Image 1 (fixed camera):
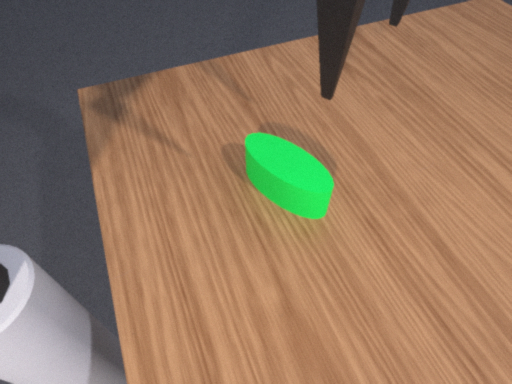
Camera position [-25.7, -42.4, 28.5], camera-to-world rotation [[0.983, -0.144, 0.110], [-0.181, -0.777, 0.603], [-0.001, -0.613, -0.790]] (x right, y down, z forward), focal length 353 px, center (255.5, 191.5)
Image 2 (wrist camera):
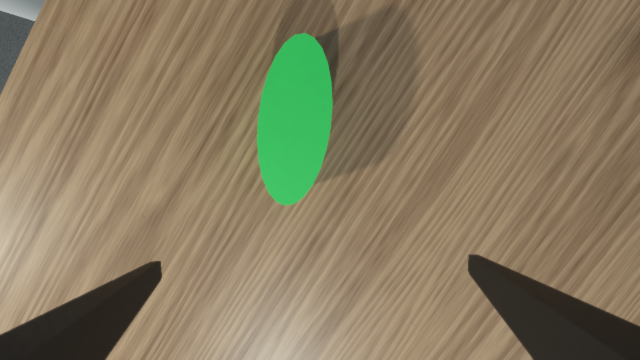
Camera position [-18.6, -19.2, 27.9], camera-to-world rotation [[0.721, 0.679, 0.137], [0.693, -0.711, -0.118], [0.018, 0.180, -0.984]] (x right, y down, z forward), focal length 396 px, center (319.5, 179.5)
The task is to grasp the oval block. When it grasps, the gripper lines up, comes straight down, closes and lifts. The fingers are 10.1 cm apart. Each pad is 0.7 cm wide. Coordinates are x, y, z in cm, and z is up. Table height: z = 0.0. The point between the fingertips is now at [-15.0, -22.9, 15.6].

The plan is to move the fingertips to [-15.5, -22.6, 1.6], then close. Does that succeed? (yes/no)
yes

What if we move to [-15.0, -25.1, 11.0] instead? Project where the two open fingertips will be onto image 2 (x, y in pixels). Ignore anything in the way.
[167, 262] and [392, 257]

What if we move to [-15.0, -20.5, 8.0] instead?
[248, 176] and [445, 173]
